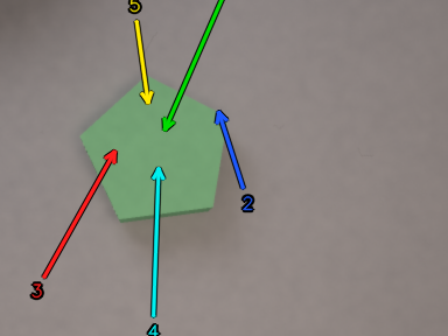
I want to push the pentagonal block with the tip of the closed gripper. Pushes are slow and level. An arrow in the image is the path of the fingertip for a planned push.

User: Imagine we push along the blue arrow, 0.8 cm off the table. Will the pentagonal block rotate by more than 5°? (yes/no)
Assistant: yes
